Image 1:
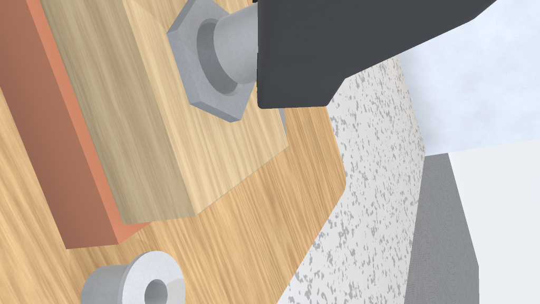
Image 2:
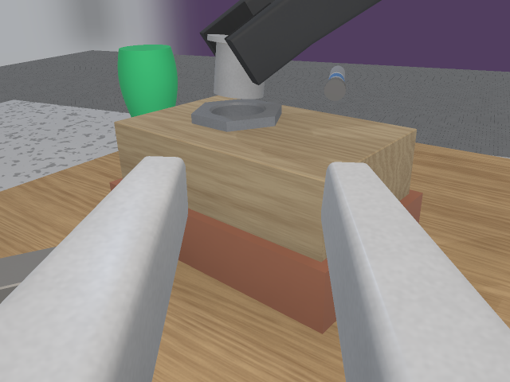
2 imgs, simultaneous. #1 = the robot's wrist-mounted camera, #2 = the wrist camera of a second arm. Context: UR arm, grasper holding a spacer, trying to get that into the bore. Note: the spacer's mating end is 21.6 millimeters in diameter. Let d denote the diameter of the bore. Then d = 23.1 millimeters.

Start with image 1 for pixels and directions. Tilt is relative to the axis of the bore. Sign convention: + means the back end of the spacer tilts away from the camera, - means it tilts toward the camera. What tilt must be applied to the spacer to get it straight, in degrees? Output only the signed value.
+6

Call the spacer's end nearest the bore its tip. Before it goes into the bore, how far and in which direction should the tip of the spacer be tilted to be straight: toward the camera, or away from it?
6° toward the camera

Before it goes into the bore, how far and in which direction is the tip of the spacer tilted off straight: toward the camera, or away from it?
6° away from the camera

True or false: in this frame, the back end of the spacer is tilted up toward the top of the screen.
True

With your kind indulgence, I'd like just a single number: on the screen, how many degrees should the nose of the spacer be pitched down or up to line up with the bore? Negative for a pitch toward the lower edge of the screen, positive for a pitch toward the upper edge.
+3°
